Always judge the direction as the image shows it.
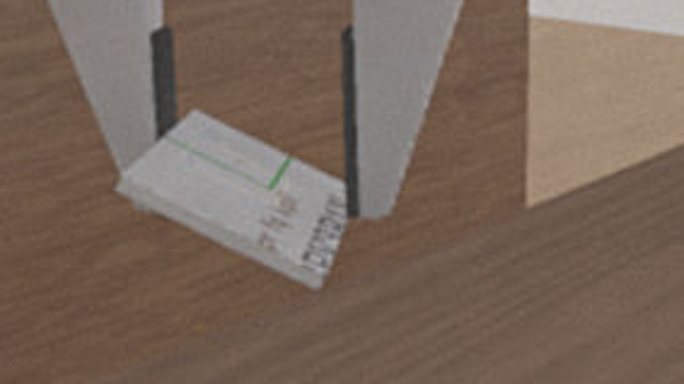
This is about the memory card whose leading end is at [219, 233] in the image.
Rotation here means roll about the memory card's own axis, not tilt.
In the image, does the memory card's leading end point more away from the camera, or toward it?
toward

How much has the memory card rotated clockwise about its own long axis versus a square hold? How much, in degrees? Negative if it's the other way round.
27

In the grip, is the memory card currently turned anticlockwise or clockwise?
clockwise
